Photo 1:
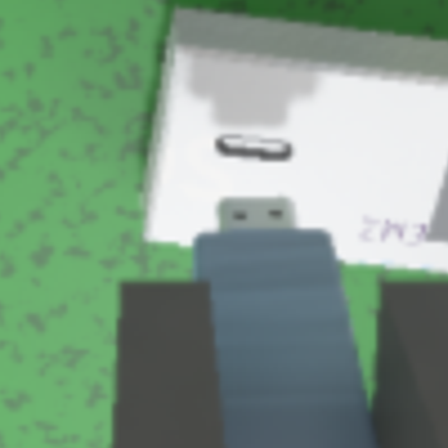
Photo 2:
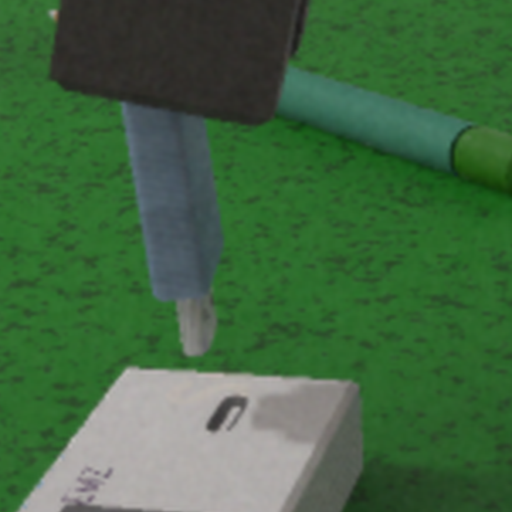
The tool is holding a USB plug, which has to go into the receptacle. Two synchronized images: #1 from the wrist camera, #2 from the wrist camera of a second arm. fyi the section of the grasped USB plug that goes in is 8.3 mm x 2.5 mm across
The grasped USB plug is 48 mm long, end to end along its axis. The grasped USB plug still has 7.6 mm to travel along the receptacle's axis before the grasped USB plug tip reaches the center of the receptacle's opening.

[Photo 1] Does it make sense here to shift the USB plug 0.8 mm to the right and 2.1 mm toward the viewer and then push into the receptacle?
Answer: Not yet. Swing the USB plug's tail end 5° toward the viewer, pivoting on its tip. Twist it 8° clockwise, as seen from its tail end. Then make that move, and push it straight in.
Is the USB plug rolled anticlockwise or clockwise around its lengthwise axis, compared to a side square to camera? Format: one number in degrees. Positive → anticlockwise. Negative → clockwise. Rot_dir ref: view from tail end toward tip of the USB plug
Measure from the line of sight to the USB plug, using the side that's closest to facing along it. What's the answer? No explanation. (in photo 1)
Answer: -9
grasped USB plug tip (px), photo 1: [254, 204]
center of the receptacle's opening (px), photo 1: [254, 148]
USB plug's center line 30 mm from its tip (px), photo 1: [287, 417]
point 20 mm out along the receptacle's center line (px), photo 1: [271, 257]
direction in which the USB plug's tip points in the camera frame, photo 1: [-0.04, -0.60, 0.80]
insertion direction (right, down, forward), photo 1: [-0.02, -0.54, 0.84]
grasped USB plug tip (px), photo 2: [201, 339]
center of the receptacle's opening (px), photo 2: [227, 413]
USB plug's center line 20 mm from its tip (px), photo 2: [169, 146]
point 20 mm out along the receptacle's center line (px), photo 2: [214, 221]
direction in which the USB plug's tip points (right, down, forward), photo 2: [0.19, 0.92, 0.33]
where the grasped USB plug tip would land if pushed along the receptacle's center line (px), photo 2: [206, 411]
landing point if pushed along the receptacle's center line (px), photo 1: [248, 165]
